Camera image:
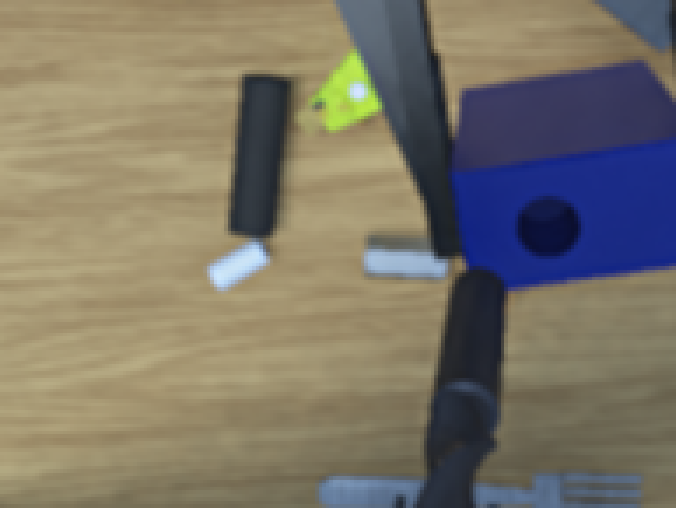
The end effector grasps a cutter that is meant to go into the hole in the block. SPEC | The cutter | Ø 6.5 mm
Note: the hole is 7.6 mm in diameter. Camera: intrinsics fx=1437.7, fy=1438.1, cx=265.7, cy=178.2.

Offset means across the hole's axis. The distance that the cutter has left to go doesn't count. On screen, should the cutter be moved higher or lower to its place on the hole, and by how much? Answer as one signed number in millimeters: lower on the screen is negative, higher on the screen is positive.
+5.3 mm
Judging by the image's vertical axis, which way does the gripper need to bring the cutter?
Up
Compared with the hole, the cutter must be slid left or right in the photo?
Right
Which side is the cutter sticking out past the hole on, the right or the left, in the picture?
left
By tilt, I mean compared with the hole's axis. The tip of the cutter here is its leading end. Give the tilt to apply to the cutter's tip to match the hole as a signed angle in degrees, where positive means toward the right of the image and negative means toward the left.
-1.7°
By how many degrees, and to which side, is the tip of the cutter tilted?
1.7° to the right
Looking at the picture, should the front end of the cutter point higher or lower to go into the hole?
lower
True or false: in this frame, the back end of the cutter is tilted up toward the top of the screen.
False
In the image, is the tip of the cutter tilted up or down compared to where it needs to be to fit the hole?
up
